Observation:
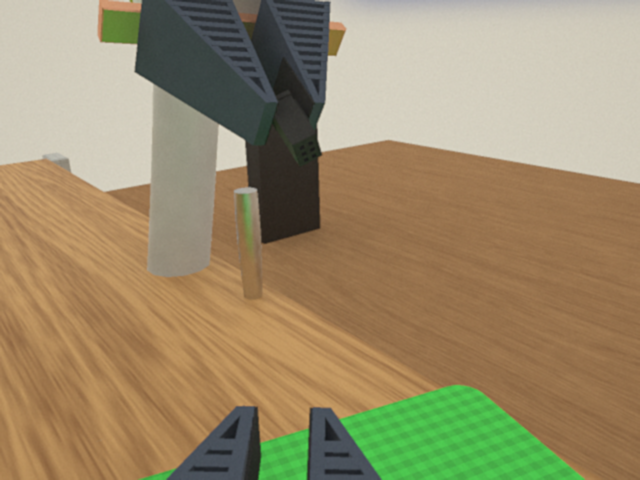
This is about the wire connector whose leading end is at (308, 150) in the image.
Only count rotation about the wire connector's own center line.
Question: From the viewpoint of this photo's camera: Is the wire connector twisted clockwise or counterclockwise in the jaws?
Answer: Counterclockwise

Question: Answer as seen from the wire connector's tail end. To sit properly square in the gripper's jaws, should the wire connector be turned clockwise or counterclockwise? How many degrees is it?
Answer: Counterclockwise, 32°

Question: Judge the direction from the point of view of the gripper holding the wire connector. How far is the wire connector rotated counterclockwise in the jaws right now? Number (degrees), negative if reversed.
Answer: -32
